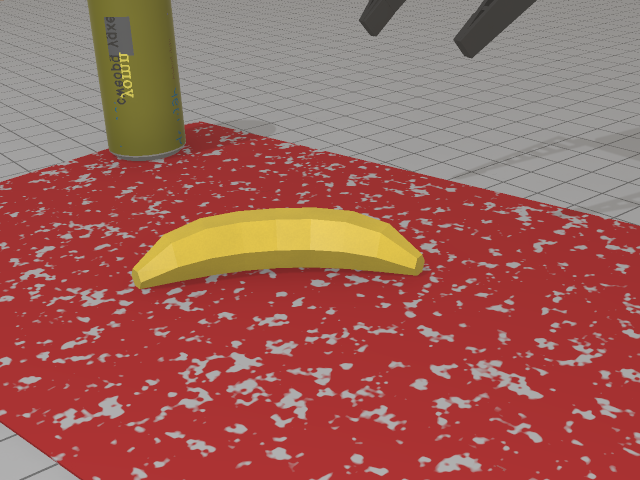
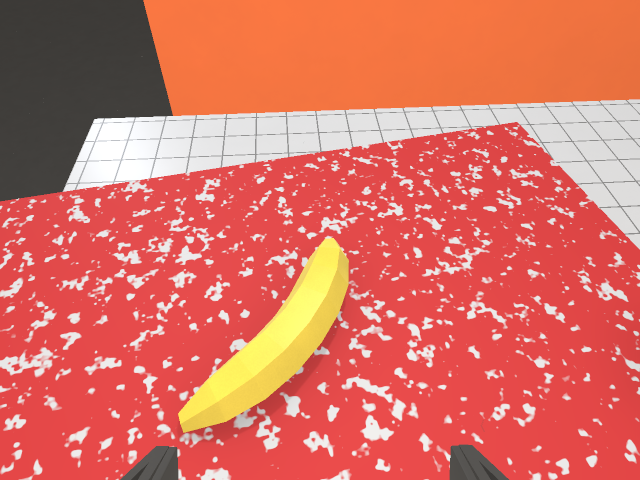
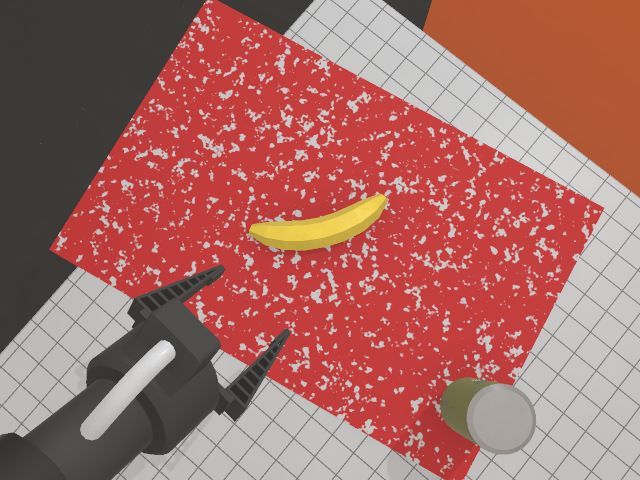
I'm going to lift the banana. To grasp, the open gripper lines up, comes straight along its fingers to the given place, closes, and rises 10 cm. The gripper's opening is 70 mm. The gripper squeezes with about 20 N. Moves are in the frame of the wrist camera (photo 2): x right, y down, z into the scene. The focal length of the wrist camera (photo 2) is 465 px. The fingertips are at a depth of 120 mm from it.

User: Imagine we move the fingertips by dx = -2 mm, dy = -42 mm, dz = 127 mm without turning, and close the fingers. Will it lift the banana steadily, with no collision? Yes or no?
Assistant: No

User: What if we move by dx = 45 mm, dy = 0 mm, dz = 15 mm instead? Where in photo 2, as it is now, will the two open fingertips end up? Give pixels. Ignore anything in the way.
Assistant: [348, 443] and [588, 441]

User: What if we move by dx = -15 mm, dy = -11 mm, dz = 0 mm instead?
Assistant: [121, 423] and [392, 422]
